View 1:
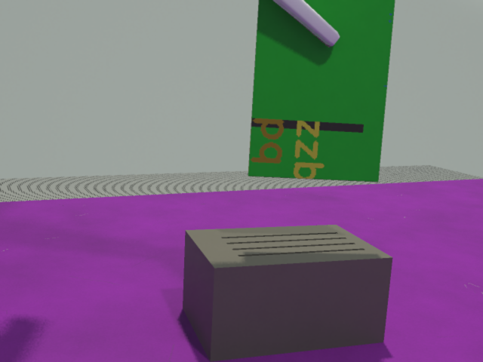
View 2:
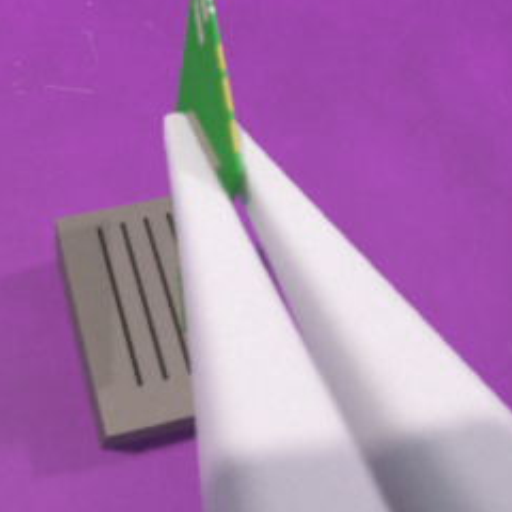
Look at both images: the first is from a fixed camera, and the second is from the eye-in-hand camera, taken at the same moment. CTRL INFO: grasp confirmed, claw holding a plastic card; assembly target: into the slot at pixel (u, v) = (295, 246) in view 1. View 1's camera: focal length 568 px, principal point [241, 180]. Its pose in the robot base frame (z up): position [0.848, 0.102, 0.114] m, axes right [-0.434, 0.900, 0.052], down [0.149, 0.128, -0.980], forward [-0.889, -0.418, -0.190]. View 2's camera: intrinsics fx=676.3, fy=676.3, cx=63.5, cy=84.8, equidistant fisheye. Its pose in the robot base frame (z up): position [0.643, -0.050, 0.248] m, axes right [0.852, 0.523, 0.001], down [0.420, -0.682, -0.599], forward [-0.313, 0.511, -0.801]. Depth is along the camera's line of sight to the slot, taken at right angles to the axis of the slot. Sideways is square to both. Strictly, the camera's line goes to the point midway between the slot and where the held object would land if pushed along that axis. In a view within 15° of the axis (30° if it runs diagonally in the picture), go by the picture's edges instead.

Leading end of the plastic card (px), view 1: [313, 179]
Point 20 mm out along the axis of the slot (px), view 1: [299, 199]
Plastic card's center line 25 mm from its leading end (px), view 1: [318, 117]
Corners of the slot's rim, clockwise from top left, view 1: [233, 248], [352, 242], [354, 244], [234, 250]
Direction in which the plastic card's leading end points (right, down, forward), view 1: [-0.06, 0.99, 0.14]
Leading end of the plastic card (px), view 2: [176, 241]
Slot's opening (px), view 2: [167, 292]
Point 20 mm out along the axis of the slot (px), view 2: [177, 270]
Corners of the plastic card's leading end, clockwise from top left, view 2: [168, 164], [171, 164], [185, 327], [182, 327]
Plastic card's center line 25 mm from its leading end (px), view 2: [186, 200]
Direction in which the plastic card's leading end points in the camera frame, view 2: [0.05, 0.61, 0.79]
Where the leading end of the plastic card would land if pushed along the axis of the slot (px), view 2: [163, 276]
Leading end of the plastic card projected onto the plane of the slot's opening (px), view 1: [308, 245]
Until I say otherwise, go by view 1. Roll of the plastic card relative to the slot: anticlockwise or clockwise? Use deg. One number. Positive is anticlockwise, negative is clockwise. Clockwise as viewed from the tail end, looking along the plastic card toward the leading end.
-12
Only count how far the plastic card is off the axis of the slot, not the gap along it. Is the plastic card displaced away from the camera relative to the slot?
Yes
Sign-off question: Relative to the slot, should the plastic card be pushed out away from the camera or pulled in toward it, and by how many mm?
In toward the camera, 2 mm
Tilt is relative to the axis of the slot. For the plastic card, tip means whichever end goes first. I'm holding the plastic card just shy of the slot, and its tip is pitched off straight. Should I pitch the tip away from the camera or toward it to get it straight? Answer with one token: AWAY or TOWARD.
AWAY
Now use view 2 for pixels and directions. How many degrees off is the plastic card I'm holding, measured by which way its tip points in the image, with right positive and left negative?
3°
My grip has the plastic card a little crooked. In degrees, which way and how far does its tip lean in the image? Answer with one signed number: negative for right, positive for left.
-3°
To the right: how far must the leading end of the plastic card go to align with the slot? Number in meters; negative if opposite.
0.003
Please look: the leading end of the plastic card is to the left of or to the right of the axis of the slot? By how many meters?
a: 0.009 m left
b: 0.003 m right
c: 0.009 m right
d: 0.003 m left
d
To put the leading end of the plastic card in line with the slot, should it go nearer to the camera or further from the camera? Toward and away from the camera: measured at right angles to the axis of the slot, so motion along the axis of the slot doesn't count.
Nearer
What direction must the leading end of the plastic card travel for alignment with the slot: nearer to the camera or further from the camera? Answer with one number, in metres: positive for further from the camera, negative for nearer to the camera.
-0.005
